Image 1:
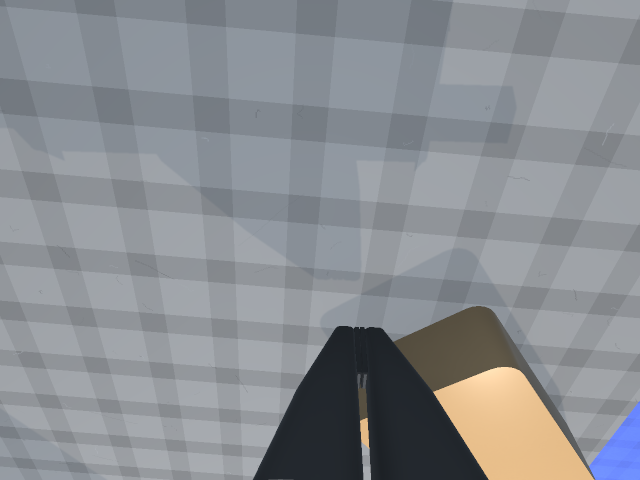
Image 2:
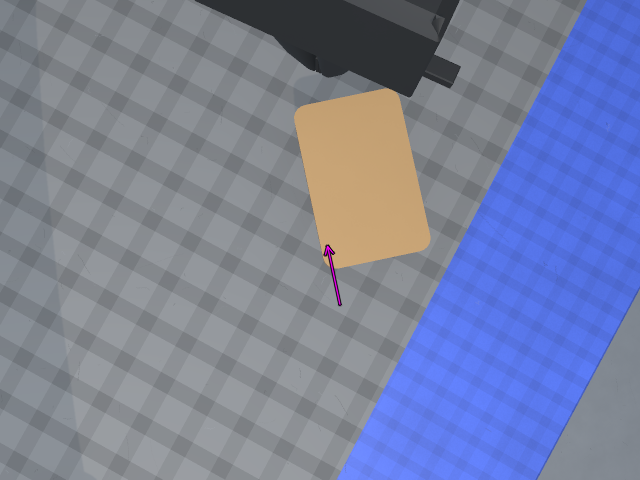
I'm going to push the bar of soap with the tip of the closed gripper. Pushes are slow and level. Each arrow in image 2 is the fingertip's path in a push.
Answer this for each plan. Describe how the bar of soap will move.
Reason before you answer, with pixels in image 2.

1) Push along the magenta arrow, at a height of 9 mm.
Center of mass: [359, 181]
Path: [339, 304] to [327, 246]
Looking along the push, its line passes 23 mm left of the center of mass.
Pushing on the left turns it clockwise.
Answer: It slides, and turns clockwise by about 10° (seen from above).
